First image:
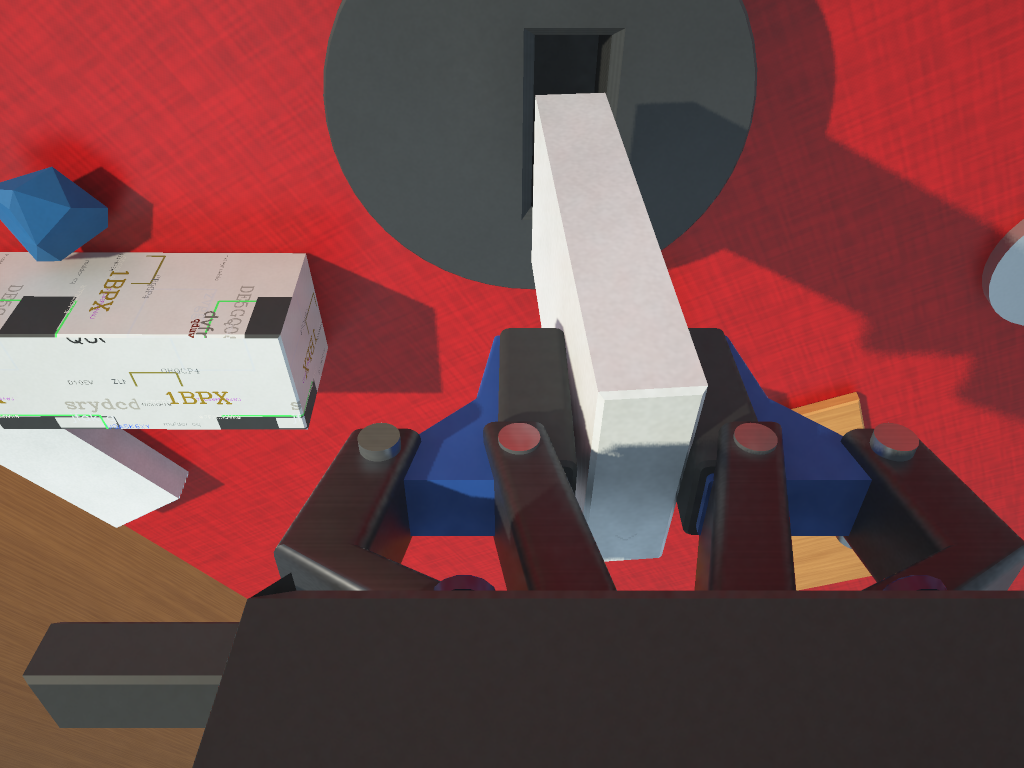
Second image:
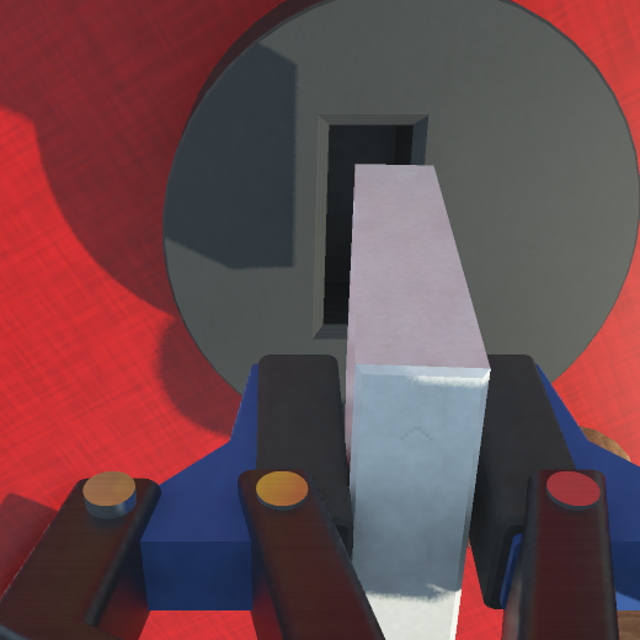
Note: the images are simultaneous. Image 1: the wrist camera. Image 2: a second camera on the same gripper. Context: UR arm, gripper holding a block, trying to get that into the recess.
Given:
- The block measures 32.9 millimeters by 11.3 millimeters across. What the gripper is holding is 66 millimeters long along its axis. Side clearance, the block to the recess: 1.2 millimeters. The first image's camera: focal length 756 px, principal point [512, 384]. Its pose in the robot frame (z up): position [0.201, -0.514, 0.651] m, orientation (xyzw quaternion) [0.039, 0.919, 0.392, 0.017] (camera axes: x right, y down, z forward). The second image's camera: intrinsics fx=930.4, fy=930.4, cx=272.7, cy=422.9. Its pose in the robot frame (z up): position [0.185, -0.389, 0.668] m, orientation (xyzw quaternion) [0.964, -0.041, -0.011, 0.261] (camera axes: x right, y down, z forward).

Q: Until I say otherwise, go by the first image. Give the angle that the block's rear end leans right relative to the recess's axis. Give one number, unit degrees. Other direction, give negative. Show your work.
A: Tip at [564, 182]
50 mm back along its center line: [611, 388]
If it were straight, that would be at [583, 388]
The difference has a component of 28.7 px right
At about 7.69 px/mm, that's 28.7 / 7.69 = 3.7 mm
Its rear end leans asin(3.7 / 50) = 4° that way, so its tip points left
Answer: 4
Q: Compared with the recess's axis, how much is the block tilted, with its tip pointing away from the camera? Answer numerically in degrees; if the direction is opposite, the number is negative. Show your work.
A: Tip at [564, 182]
50 mm back along its center line: [611, 388]
If it were straight, that would be at [583, 388]
The difference has a component of 3.6 px away from the camera
At about 5.23 px/mm, that's 3.6 / 5.23 = 0.7 mm
Its rear end leans asin(0.7 / 50) = 1° that way, so its tip points towards the camera
Answer: -1
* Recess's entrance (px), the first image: [568, 133]
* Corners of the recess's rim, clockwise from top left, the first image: [535, 39], [613, 39], [596, 211], [531, 211]
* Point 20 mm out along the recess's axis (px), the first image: [574, 189]
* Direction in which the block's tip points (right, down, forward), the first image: [-0.08, -0.72, 0.69]
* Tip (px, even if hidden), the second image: [387, 271]
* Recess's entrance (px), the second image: [366, 233]
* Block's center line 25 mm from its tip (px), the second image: [392, 339]
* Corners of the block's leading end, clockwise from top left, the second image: [359, 167], [428, 168], [412, 364], [350, 362]
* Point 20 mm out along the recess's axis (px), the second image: [378, 277]
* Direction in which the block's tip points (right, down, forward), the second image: [0.08, -0.50, 0.86]
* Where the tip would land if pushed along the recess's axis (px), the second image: [376, 233]
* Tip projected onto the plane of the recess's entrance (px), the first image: [560, 133]
